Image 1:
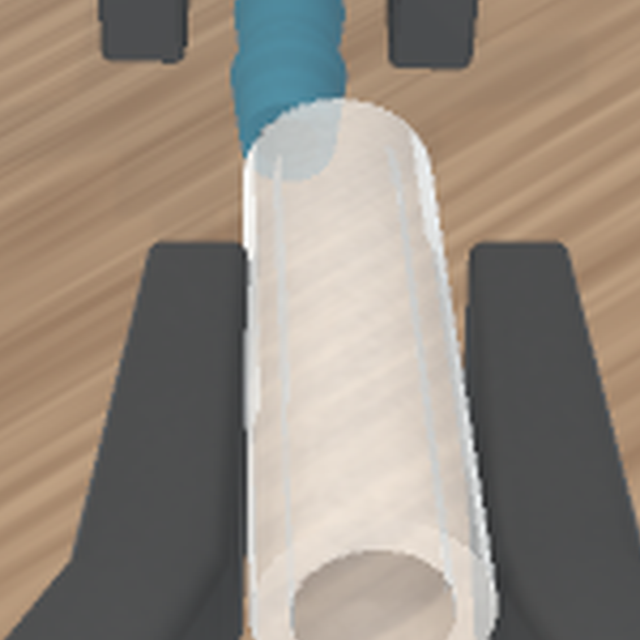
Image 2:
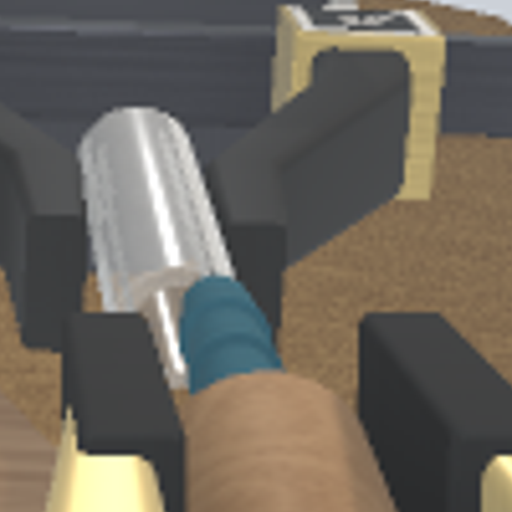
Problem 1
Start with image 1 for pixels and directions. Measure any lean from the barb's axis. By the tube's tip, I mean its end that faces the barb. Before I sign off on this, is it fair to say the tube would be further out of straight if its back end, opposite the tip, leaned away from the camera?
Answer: No
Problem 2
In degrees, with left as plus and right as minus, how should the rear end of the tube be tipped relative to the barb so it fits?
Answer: +2°
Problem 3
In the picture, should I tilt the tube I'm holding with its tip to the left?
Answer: No
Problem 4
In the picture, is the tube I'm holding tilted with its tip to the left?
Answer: Yes
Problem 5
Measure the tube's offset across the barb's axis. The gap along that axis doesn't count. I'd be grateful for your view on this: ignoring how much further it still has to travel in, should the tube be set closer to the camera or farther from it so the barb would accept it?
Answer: closer
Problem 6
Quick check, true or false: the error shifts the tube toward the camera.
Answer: False
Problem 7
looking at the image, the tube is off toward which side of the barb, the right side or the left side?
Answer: the right side
